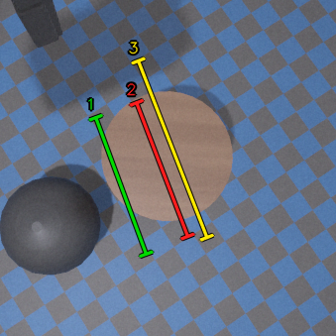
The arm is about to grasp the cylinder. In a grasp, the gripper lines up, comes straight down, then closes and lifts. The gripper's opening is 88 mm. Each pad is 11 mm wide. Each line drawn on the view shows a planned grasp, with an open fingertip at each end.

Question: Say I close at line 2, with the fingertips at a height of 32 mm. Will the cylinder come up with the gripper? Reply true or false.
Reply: true
